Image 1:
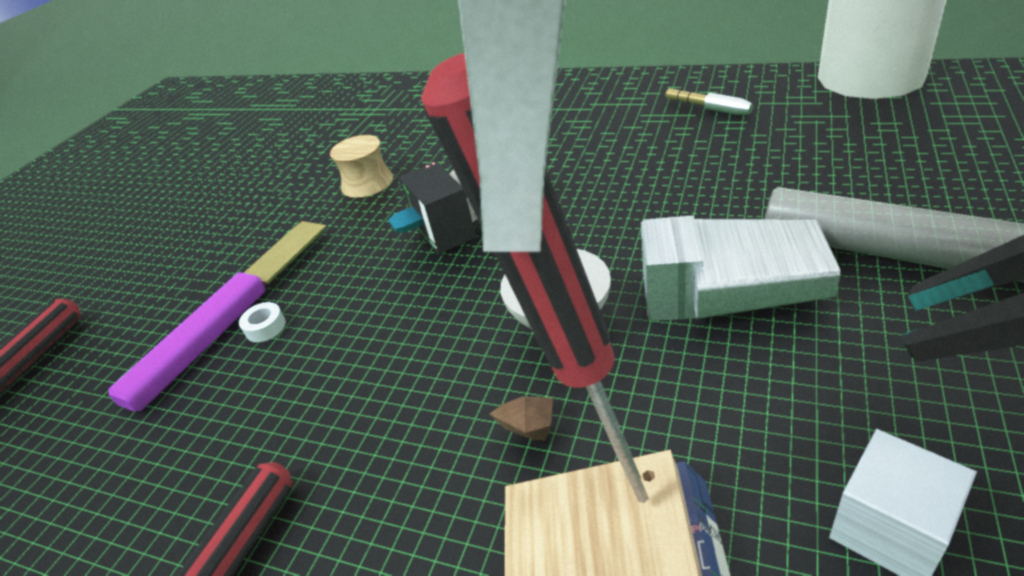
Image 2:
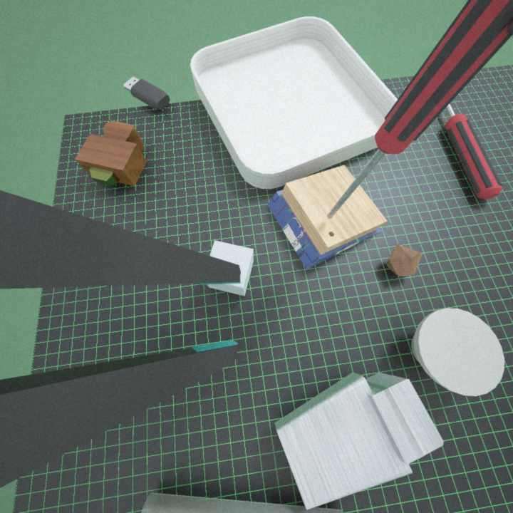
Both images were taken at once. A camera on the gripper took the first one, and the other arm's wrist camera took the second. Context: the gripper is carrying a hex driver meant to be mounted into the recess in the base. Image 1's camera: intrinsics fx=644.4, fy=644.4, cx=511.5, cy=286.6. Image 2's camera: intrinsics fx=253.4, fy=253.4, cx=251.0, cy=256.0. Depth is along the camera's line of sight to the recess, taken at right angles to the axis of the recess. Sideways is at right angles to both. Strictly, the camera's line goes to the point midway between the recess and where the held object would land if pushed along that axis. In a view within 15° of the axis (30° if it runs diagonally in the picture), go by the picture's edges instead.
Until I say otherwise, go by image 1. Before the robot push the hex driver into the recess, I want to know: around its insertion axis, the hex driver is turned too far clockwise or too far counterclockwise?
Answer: Too far counterclockwise
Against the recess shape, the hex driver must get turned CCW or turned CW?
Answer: CW
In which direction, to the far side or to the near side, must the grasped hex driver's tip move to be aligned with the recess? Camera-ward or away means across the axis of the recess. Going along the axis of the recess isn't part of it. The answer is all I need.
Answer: Far side
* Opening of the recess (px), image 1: [648, 475]
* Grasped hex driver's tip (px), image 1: [642, 497]
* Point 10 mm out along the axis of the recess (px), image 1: [640, 458]
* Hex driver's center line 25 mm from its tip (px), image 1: [622, 450]
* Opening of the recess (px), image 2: [331, 234]
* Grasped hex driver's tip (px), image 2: [329, 216]
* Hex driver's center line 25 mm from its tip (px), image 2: [348, 193]
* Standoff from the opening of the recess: 5.3 mm
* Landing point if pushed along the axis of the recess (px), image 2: [325, 220]
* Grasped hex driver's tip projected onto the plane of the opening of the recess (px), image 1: [647, 507]
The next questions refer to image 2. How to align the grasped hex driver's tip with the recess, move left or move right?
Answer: Right
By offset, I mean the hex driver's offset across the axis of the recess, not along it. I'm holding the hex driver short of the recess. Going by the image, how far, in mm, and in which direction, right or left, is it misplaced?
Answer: 8.8 mm, left
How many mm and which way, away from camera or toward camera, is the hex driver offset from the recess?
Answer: 5.6 mm away from the camera.
